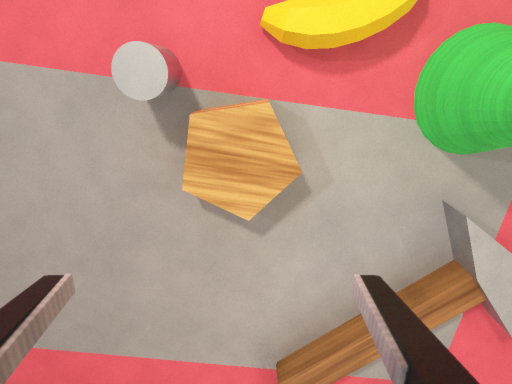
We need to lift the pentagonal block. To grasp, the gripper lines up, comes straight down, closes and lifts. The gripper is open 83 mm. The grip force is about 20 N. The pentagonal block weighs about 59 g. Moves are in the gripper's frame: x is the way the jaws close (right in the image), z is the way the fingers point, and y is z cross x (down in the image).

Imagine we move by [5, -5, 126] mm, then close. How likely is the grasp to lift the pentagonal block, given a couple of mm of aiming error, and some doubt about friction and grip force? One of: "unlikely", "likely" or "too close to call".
likely

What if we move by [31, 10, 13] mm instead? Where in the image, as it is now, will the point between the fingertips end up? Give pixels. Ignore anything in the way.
[308, 283]

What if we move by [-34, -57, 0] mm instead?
[64, 79]

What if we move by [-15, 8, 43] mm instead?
[188, 237]
